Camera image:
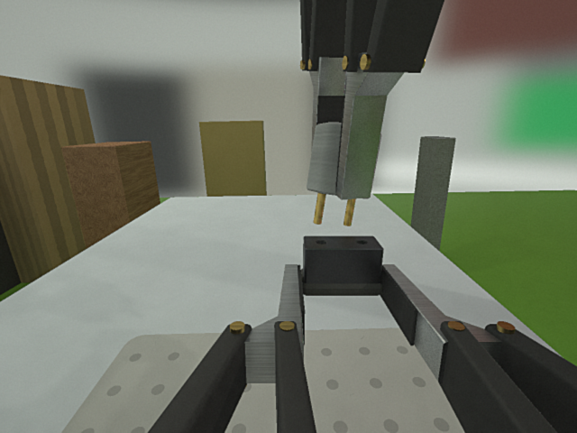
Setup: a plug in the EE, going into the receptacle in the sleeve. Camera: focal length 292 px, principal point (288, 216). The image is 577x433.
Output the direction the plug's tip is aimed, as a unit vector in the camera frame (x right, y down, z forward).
[-0.14, 0.98, 0.15]

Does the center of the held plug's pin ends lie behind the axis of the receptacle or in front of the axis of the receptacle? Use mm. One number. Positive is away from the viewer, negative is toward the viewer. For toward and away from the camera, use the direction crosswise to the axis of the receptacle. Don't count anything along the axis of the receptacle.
18

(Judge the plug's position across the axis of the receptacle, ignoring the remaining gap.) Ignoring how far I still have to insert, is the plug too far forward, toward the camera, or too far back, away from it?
It's too far back.

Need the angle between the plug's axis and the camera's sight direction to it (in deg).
81.1

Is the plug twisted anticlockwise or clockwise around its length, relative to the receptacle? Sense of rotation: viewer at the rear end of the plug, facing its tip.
anticlockwise

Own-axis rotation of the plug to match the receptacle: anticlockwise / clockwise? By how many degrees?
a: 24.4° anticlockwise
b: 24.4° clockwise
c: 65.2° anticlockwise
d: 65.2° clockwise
b

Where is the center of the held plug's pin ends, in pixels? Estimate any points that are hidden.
(332, 224)

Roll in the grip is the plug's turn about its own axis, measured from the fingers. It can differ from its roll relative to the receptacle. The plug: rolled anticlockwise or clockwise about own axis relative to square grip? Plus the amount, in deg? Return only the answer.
8.0° anticlockwise

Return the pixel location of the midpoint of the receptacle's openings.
(341, 241)

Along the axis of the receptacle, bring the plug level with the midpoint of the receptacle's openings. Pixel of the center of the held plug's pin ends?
(332, 228)

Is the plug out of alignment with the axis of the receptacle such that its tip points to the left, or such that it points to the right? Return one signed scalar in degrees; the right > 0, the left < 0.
-6.5

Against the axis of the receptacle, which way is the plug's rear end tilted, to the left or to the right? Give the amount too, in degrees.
6.5° right

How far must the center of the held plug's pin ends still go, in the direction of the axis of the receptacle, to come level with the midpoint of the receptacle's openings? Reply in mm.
2 mm

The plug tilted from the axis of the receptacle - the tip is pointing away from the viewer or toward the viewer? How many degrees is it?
9.8° toward
